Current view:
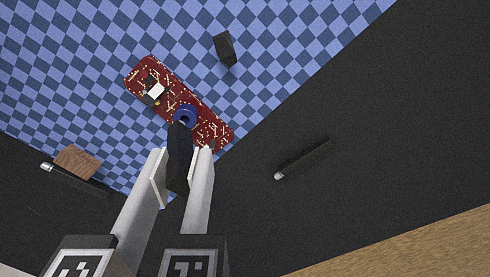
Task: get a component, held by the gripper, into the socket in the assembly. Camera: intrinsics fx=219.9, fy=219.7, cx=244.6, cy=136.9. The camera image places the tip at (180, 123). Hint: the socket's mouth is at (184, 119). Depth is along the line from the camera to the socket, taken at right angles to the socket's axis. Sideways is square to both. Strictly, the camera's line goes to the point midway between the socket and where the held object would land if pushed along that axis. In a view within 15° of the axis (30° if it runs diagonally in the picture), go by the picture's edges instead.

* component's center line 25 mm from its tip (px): (180, 141)
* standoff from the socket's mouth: 16.7 mm
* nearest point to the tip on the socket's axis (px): (179, 130)
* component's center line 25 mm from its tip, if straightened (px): (170, 143)

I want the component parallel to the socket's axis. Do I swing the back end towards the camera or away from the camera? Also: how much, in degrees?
8° away

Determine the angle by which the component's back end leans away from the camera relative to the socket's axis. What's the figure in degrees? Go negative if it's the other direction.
-8

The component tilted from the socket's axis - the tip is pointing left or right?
left

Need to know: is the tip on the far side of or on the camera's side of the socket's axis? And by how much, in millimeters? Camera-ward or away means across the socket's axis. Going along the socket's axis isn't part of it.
5.5 mm to the camera's side

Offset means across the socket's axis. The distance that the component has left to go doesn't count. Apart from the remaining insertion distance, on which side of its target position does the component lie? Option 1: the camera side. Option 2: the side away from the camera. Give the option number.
1
